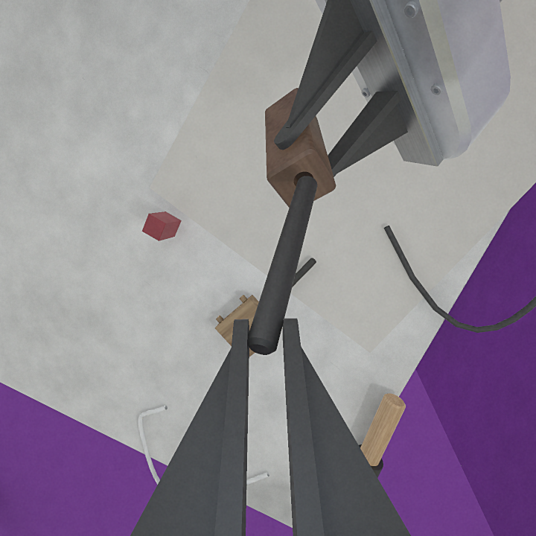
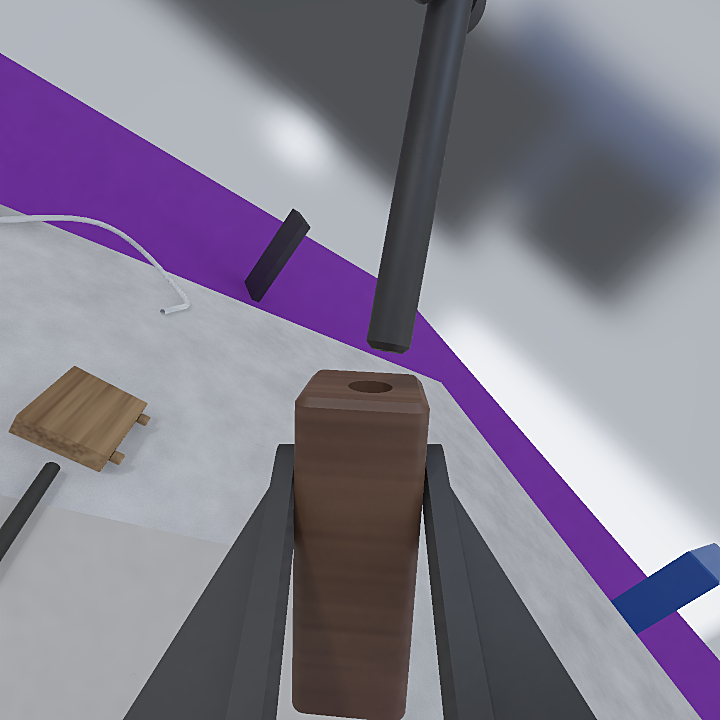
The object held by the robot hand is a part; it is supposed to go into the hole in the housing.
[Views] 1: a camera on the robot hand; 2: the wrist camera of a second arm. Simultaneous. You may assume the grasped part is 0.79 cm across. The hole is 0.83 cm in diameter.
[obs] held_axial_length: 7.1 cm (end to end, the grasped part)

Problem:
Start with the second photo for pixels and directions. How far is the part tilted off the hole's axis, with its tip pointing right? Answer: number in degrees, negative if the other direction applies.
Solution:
-7

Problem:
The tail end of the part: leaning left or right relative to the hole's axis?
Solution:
right

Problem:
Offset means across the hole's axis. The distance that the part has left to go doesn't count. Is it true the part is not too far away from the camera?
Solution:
Yes

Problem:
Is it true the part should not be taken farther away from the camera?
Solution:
No

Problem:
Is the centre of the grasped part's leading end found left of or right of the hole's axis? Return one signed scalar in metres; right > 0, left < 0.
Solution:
0.0027

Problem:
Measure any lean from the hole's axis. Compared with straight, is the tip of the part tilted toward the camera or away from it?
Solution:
The tip is tilted 14° toward the camera.

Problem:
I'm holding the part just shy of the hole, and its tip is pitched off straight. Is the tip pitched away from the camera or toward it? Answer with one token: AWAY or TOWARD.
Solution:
TOWARD
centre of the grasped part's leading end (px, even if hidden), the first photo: (307, 183)
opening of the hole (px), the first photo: (303, 180)
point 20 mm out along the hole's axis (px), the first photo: (308, 211)
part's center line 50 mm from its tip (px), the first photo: (279, 283)
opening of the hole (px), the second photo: (370, 386)
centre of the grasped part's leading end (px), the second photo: (387, 351)
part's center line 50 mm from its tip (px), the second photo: (437, 74)
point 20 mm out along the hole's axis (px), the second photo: (375, 276)
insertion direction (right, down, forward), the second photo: [-0.04, 0.98, 0.21]
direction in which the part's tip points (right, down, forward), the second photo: [-0.18, 0.98, -0.02]
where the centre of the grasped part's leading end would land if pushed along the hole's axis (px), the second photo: (384, 391)
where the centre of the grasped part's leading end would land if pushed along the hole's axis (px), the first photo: (305, 172)

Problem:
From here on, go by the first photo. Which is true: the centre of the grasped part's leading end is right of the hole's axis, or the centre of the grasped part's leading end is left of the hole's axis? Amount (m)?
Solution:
right, 0.0014 m
